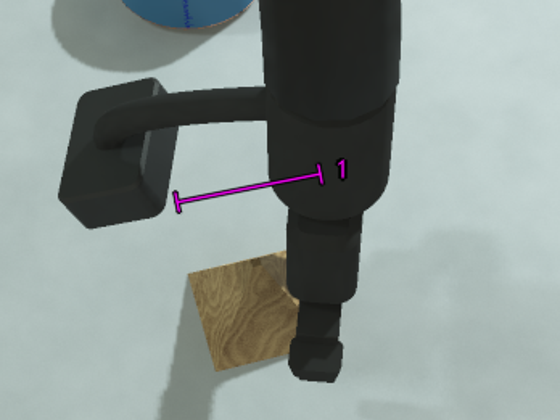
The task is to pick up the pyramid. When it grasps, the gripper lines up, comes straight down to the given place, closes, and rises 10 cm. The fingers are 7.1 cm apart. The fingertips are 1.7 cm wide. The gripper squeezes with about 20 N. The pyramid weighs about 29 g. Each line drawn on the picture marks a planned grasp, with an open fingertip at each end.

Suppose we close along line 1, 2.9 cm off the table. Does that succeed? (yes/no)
no
